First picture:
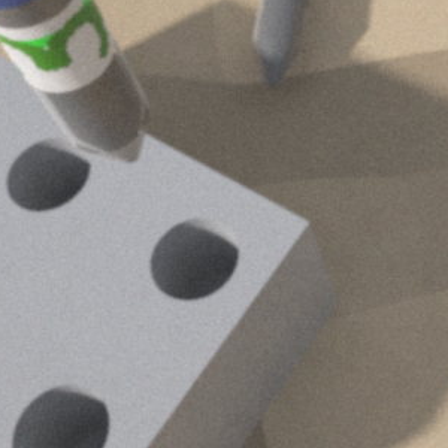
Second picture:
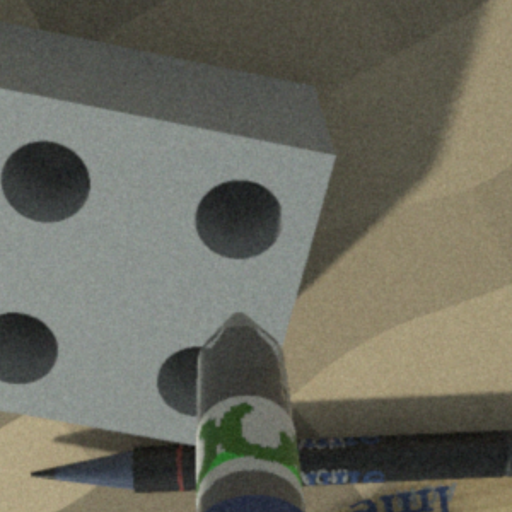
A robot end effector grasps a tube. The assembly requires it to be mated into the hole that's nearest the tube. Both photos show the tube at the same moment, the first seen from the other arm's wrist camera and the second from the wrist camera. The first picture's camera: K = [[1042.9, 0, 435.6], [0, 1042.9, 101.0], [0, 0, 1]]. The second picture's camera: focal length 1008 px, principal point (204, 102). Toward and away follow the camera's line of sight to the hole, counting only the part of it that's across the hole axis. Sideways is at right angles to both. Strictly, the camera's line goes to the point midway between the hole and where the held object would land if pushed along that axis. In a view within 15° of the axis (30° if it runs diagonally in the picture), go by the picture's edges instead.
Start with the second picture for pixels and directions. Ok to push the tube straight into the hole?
Yes. It's lined up and straight, so slide it straight in.
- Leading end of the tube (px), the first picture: (130, 154)
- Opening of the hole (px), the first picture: (194, 258)
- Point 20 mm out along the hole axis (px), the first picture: (162, 206)
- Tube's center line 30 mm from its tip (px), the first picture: (58, 36)
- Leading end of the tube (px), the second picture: (238, 320)
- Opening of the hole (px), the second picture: (239, 220)
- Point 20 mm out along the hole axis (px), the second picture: (243, 275)
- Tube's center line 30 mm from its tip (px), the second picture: (247, 456)
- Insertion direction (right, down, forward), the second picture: [0.00, -0.34, 0.94]
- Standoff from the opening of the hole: 34.9 mm
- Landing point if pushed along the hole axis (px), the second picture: (232, 216)
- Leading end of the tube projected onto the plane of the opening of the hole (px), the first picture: (190, 252)
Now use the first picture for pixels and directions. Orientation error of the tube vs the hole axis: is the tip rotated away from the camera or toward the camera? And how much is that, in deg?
Away, 0.1 deg
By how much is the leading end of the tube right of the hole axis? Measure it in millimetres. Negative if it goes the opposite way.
0.0
